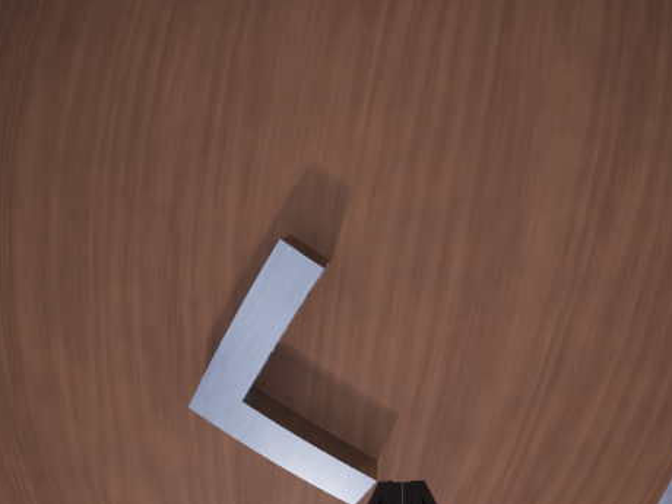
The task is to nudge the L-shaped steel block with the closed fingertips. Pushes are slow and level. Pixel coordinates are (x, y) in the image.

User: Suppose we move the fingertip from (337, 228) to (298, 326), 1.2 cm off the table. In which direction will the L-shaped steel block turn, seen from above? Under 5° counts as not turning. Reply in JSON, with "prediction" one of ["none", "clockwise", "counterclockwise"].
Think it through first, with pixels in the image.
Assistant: In the image, it goes mostly down.
The center of mass is at (275, 390).
The push's line passes through the center of mass.
Pushing down, through the center of mass, slides it with almost no turn.
Answer: {"prediction": "none"}
